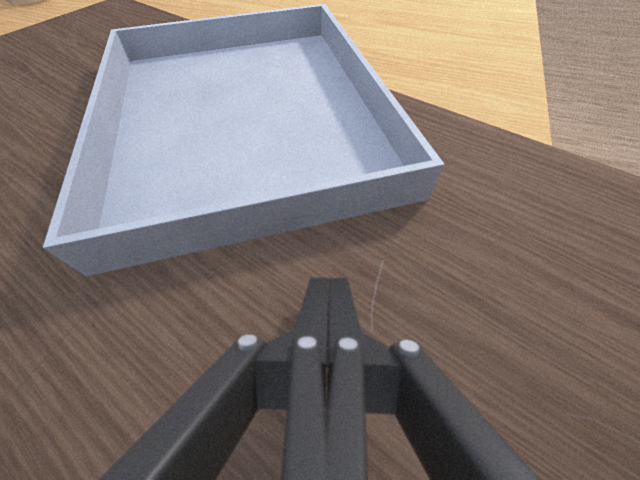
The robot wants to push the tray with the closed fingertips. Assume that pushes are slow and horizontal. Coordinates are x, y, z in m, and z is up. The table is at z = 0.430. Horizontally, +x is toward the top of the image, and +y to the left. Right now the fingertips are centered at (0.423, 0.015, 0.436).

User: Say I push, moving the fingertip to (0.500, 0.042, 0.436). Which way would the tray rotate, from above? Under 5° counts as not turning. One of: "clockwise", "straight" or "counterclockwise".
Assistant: straight

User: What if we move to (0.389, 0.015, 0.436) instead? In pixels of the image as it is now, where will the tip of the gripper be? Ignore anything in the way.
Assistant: (330, 385)

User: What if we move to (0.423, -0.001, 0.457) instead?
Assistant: (372, 270)

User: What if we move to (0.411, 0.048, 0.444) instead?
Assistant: (242, 316)

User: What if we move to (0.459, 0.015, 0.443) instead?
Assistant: (327, 217)

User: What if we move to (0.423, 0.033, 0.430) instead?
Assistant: (287, 301)
